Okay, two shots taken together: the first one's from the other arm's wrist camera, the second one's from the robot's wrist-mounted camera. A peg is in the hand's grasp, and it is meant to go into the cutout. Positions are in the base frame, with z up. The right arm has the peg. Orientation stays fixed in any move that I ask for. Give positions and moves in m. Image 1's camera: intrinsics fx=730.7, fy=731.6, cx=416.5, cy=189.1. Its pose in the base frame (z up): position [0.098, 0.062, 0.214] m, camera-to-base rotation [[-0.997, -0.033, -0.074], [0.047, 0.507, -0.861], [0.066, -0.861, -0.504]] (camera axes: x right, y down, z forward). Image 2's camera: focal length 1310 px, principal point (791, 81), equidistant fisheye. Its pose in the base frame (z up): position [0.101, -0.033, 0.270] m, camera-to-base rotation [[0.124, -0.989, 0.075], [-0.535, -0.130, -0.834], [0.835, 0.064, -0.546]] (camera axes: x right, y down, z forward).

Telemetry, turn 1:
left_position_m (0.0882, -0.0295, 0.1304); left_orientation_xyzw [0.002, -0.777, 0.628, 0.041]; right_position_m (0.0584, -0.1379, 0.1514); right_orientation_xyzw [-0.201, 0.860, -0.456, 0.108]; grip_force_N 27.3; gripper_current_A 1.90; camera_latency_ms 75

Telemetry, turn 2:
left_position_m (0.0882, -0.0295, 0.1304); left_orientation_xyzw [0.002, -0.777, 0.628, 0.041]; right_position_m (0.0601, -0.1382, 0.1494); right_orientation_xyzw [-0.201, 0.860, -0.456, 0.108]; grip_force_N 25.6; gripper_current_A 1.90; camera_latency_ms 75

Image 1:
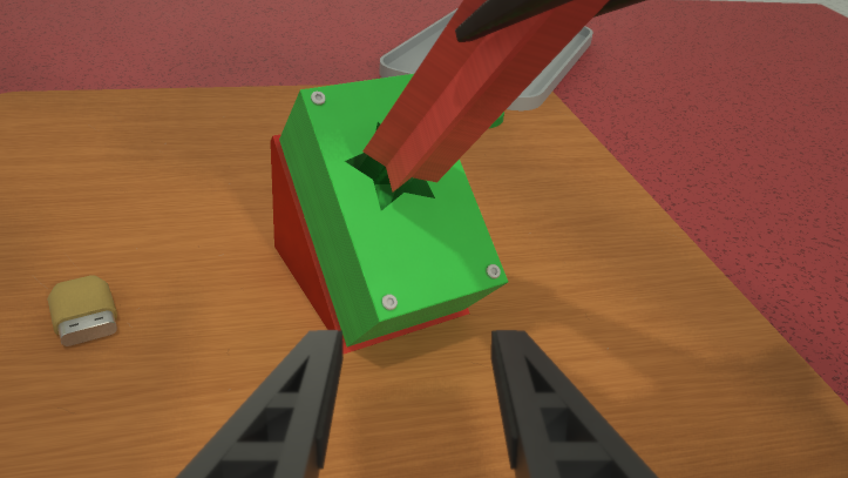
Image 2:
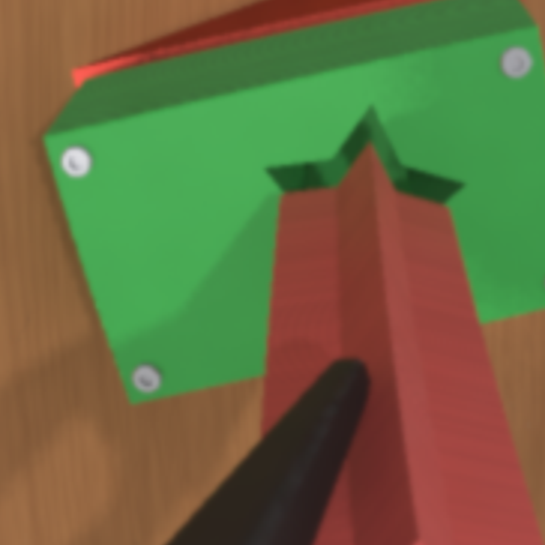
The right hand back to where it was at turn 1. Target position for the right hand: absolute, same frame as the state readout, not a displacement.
(0.0584, -0.1379, 0.1514)
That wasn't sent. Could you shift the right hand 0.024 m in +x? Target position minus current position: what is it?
(0.0240, 0.0000, 0.0000)
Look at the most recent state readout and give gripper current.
1.90 A
